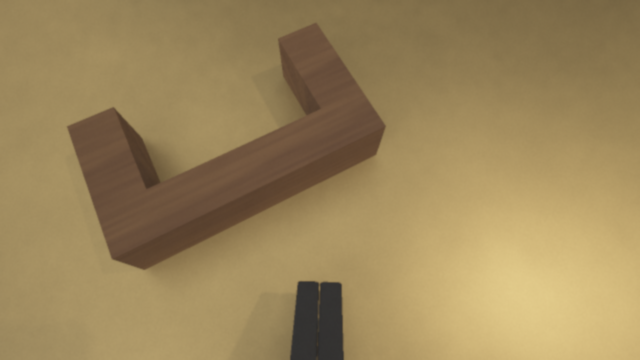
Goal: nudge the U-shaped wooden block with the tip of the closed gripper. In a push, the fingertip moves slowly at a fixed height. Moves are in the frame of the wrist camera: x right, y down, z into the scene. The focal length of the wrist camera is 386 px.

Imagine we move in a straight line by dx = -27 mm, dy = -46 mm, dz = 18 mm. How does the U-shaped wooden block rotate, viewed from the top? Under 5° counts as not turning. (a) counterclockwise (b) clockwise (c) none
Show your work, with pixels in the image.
The push goes from (318, 305) to (246, 163).
In the image, it goes mostly up.
The center of mass is at (240, 156).
The push's line passes through the center of mass.
Pushing up, through the center of mass, slides it with almost no turn.
Answer: c
